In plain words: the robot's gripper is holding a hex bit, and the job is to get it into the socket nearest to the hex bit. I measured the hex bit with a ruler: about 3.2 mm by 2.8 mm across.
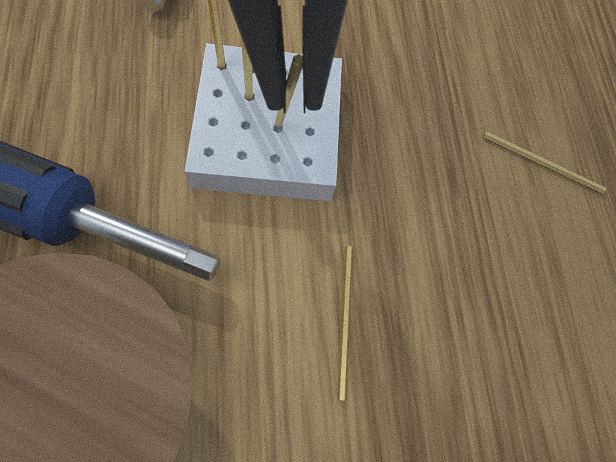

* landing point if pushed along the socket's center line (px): (278, 126)
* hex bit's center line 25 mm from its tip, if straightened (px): (280, 80)
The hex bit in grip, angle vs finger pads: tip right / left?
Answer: left
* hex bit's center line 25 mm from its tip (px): (285, 100)
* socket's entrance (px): (278, 128)
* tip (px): (278, 123)
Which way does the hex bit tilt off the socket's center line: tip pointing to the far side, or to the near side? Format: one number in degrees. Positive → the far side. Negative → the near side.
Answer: 16
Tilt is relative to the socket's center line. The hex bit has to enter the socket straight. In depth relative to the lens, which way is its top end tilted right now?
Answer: Toward the lens
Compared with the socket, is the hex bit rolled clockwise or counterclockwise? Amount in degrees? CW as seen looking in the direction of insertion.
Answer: Hard to tell from this view: probably between 0° and 32° counterclockwise. I'd look again from closer, or from another side.
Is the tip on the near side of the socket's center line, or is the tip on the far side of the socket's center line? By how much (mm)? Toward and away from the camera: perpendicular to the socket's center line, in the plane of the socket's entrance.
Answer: 1 mm to the far side
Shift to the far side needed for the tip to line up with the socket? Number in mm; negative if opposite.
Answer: -1
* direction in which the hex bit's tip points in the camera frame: [-0.16, 0.05, 0.99]
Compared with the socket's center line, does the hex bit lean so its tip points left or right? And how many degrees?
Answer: 5° left
